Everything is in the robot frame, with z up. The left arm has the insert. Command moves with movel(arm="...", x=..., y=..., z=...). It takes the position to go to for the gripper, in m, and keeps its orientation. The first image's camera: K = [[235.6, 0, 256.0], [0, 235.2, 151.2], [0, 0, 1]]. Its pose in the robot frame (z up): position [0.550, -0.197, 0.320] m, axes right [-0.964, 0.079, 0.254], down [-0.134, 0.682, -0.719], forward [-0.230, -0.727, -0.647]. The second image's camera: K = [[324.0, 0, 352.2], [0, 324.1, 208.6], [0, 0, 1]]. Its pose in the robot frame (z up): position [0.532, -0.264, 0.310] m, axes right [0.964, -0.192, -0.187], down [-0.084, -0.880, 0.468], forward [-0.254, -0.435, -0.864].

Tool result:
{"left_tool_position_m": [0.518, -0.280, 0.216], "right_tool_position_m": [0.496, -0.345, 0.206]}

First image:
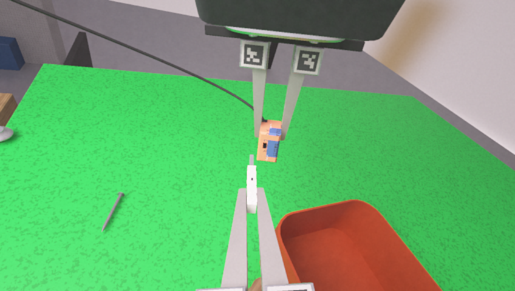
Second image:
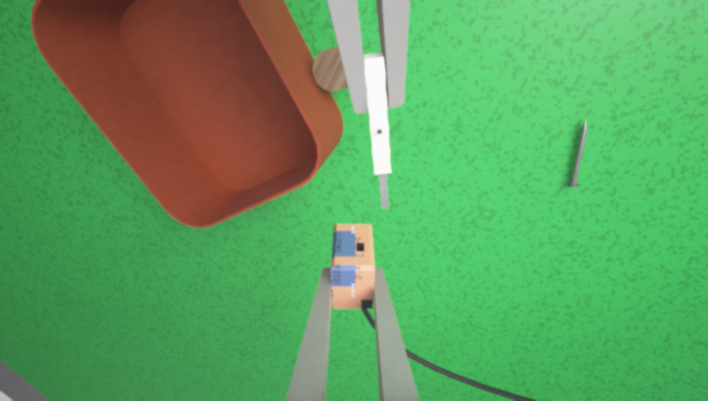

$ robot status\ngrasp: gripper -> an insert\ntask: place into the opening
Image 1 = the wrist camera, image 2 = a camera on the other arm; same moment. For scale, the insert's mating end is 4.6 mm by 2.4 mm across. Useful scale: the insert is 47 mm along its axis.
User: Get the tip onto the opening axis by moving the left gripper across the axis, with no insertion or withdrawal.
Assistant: movel(arm="left", x=0.510, y=-0.278, z=0.215)
